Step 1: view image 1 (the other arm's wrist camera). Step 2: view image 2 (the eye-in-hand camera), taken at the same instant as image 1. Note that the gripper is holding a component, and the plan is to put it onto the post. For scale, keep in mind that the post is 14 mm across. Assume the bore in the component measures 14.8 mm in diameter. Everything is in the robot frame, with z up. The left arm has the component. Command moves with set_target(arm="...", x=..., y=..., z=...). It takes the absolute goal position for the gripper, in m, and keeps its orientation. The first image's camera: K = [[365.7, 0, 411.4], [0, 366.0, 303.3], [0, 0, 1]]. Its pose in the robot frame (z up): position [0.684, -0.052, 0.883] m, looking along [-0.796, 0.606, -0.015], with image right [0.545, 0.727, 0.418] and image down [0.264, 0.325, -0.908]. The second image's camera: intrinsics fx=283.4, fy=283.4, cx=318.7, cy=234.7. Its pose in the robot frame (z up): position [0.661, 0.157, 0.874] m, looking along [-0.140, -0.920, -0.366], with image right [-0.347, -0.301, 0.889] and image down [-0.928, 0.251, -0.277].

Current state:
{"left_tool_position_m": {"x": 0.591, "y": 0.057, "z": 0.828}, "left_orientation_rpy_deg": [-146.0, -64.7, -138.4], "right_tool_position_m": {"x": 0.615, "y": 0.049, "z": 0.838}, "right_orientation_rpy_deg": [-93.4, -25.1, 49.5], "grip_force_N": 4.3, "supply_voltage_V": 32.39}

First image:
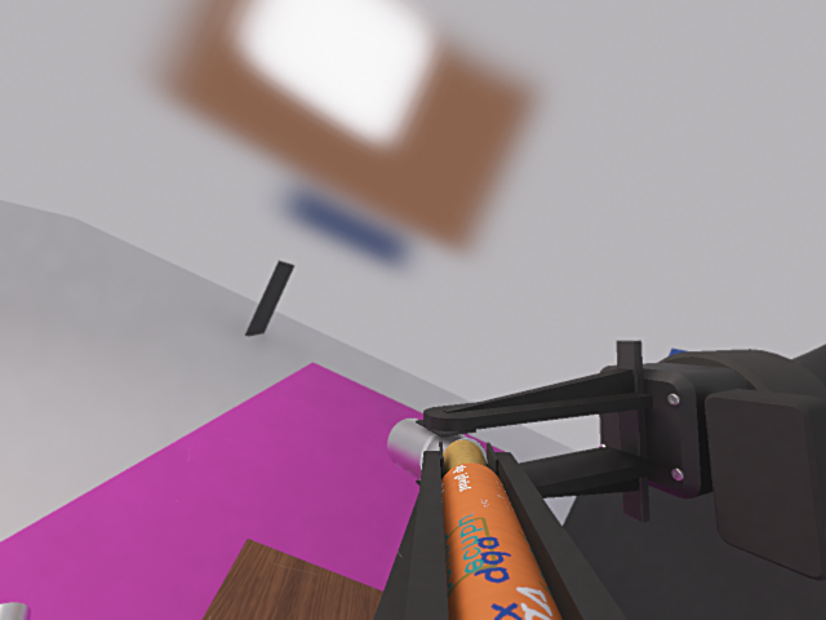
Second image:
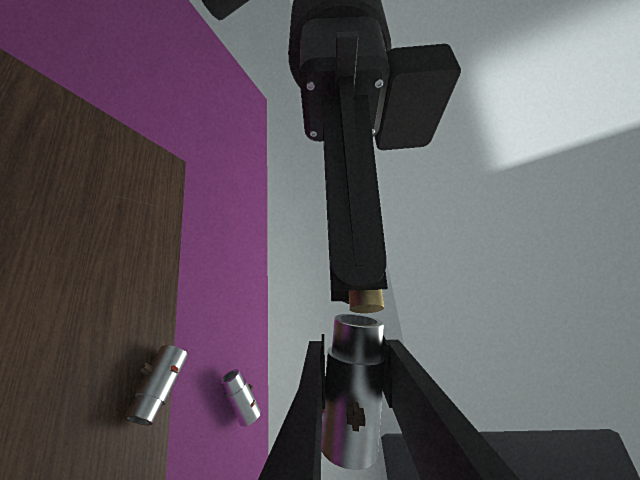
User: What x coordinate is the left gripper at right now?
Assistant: 0.591
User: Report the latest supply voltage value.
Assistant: 32.39 V
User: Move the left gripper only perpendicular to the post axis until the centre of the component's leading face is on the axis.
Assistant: set_target(arm="left", x=0.589, y=0.055, z=0.831)
